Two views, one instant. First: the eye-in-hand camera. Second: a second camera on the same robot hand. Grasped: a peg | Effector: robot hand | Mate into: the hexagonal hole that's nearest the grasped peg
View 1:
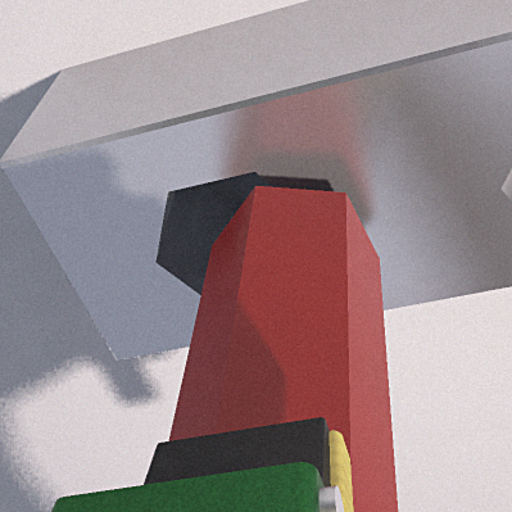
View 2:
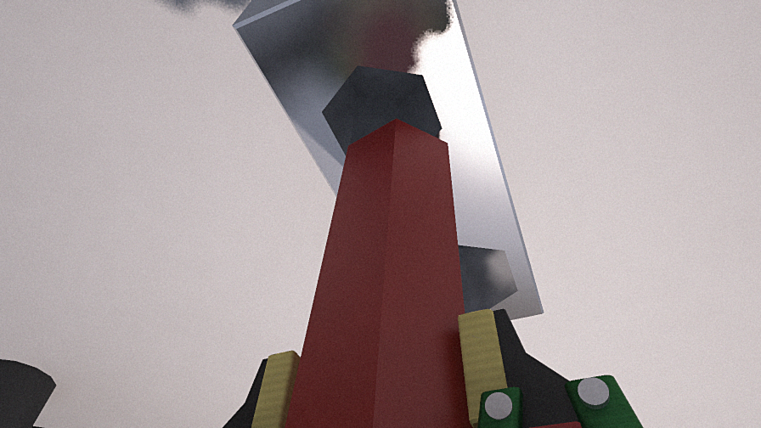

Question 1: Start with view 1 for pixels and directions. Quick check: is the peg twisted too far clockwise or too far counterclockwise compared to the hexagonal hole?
clockwise
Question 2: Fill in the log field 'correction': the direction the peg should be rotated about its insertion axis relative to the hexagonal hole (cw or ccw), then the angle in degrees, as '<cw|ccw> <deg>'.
ccw 18.2
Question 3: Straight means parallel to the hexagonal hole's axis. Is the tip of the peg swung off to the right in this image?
Yes.
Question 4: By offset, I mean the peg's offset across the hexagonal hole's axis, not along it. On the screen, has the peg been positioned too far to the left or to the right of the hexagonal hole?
It has been positioned too far to the right.
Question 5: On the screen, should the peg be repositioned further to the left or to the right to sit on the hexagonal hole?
It should be repositioned further to the left.
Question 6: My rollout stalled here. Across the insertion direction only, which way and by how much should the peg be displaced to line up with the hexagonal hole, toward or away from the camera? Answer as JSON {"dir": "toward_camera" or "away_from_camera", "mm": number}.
{"dir": "away_from_camera", "mm": 5.5}
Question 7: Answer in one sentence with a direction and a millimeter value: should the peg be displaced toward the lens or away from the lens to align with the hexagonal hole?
It should be displaced 5.5 mm away from the lens.
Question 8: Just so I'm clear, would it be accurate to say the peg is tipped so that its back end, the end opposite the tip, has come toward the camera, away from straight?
No
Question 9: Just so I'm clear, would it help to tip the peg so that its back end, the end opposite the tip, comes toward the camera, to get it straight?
Yes
